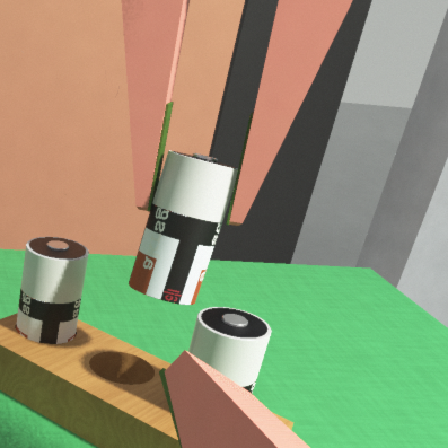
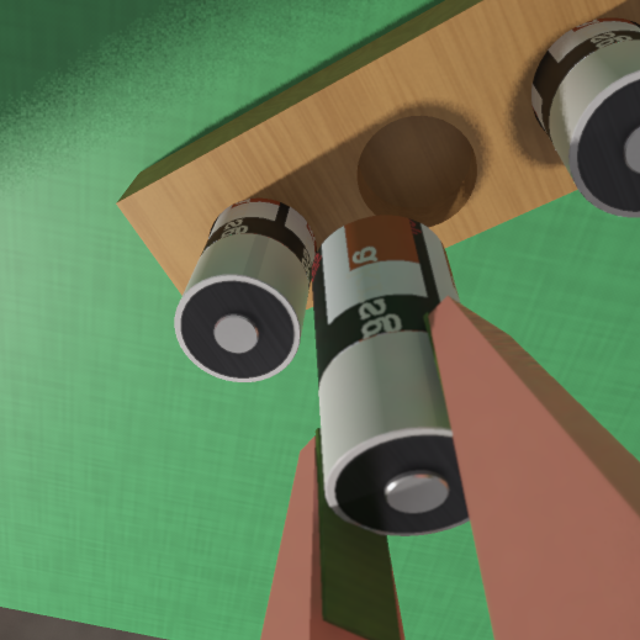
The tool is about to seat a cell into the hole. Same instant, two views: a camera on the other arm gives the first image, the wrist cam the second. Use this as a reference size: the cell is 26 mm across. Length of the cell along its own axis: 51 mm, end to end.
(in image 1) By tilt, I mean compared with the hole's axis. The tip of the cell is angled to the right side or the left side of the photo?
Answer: It is angled to the left side.
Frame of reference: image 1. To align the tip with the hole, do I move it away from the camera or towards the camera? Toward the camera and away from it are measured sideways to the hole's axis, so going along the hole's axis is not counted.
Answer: away
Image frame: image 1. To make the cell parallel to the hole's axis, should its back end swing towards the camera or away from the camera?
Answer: towards
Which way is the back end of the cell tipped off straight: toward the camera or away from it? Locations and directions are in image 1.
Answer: The back end is tipped away from the camera.
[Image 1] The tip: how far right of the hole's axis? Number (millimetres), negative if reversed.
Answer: 9
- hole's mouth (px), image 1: (121, 367)
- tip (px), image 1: (161, 293)
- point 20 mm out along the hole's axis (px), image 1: (131, 323)
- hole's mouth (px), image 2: (416, 174)
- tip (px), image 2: (379, 270)
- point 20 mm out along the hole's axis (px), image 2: (419, 210)
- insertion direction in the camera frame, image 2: [0.10, -0.53, 0.84]
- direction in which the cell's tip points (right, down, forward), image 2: [-0.02, -0.68, 0.73]
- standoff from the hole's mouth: 36 mm
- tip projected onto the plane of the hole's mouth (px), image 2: (380, 197)
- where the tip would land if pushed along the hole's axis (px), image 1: (142, 376)
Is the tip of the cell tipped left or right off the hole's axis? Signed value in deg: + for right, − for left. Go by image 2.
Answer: -6
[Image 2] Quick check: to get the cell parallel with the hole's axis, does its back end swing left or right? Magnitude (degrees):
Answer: 6 degrees left
